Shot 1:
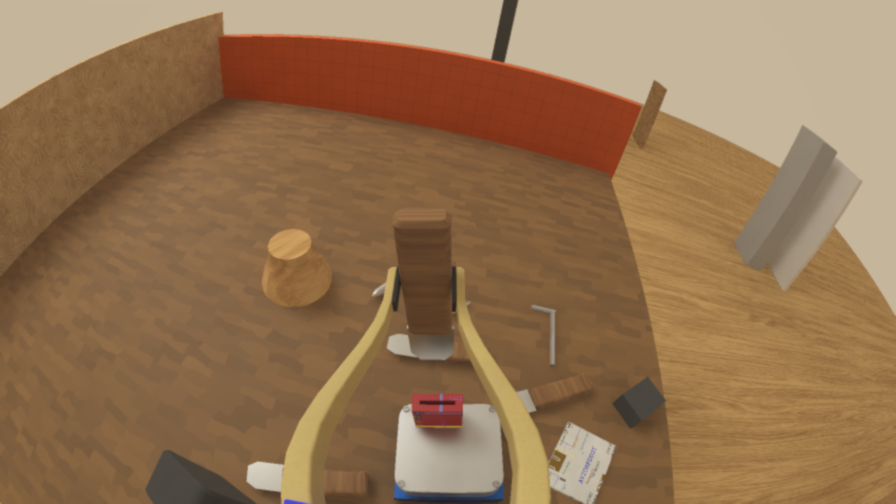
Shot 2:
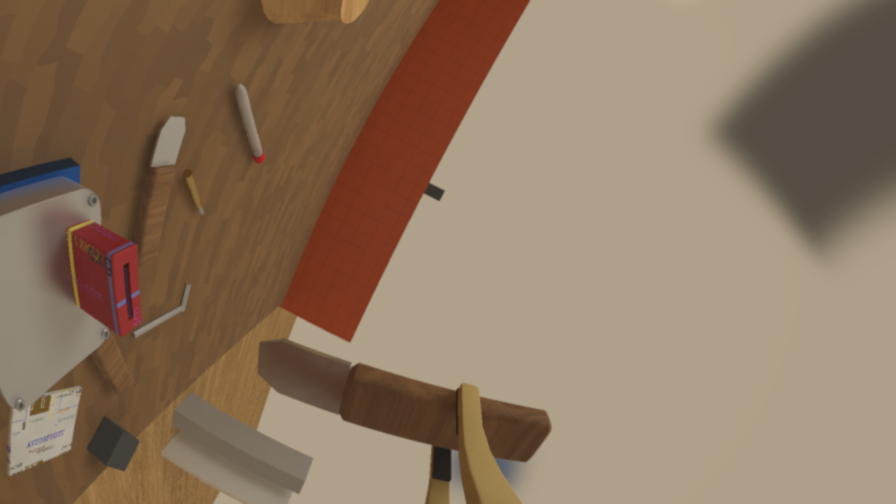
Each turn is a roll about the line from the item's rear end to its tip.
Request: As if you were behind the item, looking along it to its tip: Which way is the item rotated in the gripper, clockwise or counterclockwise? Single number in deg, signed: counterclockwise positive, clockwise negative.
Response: 0
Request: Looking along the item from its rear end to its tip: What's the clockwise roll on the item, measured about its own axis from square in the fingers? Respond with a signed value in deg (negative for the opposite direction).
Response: 0
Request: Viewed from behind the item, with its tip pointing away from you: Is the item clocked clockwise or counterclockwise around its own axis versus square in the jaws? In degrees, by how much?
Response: 0°
